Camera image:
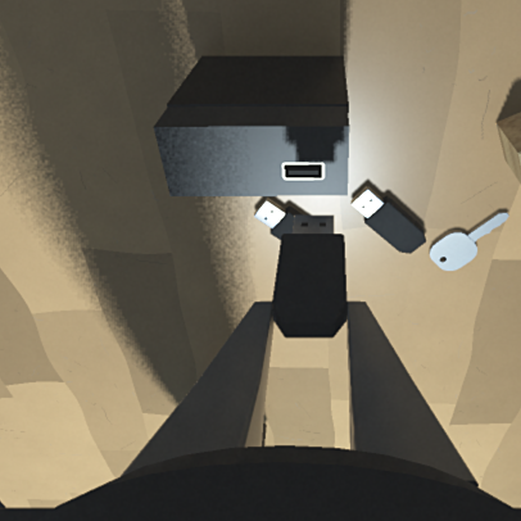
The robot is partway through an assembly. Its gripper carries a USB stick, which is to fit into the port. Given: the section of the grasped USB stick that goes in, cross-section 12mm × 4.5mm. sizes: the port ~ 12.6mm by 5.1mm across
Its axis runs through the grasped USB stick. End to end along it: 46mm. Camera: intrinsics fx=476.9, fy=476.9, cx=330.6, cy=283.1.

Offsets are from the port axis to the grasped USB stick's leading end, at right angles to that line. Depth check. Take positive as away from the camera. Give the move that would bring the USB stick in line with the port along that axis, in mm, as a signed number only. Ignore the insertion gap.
-6.3
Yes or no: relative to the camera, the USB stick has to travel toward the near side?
Yes
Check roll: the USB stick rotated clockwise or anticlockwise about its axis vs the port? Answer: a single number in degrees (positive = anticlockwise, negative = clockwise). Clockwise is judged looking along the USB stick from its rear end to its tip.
0
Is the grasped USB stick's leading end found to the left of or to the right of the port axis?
right
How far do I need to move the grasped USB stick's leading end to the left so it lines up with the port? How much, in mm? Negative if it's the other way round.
4.2
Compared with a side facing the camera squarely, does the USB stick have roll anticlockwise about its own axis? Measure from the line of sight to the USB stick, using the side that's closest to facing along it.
yes
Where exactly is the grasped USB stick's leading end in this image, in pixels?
[314, 220]
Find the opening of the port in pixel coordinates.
[303, 171]
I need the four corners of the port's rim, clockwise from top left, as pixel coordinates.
[283, 163], [322, 163], [323, 178], [284, 178]
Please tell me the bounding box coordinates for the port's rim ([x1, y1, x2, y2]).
[283, 163, 323, 178]
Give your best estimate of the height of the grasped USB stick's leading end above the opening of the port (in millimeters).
19.2 mm
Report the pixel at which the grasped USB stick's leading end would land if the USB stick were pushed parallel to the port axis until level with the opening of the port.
[315, 189]
